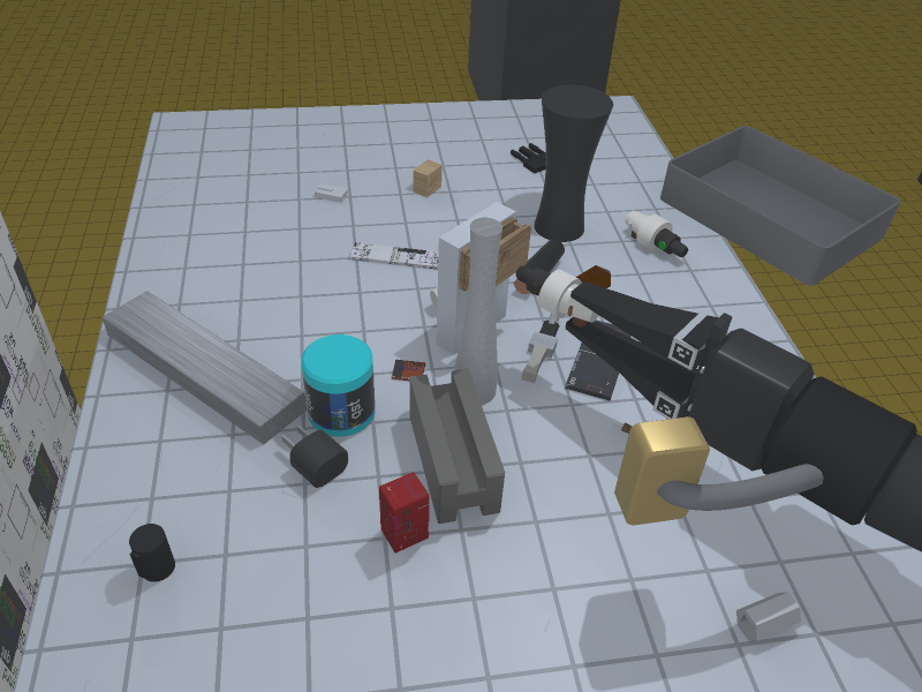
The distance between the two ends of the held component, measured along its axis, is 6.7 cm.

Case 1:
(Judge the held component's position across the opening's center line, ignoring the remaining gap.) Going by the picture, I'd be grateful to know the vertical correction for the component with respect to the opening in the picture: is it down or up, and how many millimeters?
Up, 4 mm

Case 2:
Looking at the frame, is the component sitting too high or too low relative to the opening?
Too low

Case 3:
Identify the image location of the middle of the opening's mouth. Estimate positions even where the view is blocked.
[505, 257]

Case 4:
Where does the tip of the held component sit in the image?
[519, 271]

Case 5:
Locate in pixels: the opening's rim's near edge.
[501, 255]

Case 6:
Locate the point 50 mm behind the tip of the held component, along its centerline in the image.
[576, 302]

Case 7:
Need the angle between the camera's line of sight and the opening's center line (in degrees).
62°

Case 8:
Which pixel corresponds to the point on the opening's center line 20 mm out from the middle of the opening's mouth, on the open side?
[526, 269]

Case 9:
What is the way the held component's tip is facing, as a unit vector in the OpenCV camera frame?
[-0.75, -0.47, 0.46]

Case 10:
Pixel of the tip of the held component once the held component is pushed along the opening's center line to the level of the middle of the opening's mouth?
[503, 262]

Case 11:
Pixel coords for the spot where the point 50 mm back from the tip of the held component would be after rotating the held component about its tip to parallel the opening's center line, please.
[576, 302]

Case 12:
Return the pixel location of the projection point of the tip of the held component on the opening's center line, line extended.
[521, 266]
